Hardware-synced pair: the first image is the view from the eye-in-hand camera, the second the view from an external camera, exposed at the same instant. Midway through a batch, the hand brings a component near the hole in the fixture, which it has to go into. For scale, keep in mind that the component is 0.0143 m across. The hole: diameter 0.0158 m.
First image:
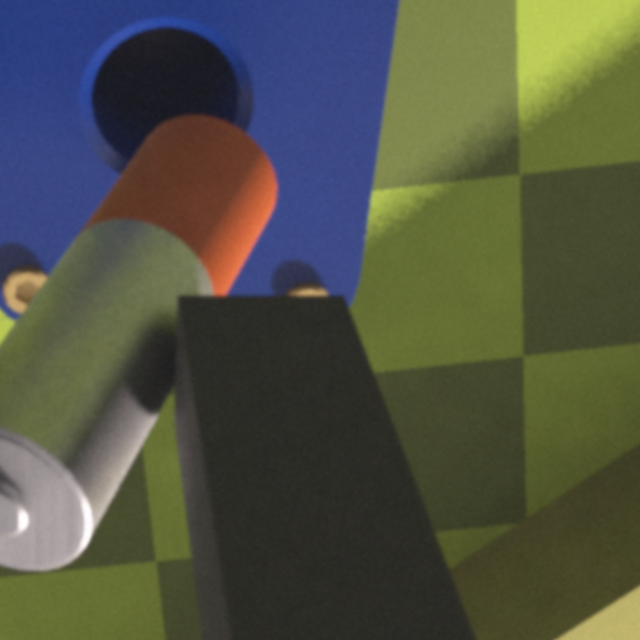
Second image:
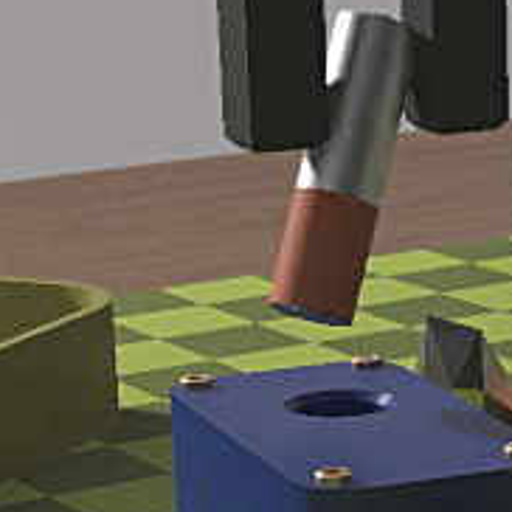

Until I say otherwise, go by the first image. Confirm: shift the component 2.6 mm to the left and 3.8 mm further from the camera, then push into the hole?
Not yet. That move goes the wrong way. Swing the component's tail end 25 deg to the right and 7 deg nearer to the camera, pivoting on its tip. Move the component 2.6 mm to the left and 3.8 mm nearer to the camera. Then slide it straight in.
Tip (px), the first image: (208, 177)
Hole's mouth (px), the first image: (165, 103)
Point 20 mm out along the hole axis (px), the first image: (177, 165)
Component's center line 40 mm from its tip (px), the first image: (51, 422)
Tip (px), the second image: (309, 316)
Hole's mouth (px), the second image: (339, 403)
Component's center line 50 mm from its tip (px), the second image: (379, 24)
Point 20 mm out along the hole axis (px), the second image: (335, 284)
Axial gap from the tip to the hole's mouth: 14.5 mm
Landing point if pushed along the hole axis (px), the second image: (313, 401)
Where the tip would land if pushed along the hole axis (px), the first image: (197, 131)

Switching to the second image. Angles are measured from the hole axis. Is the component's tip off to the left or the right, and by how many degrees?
The left, 16°

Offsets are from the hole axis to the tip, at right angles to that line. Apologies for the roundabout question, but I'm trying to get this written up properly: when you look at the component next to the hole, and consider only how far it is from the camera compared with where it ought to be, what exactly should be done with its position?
Move it closer to the camera

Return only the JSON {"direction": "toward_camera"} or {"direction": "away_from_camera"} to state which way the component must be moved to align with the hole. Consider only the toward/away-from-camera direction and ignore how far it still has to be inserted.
{"direction": "toward_camera"}
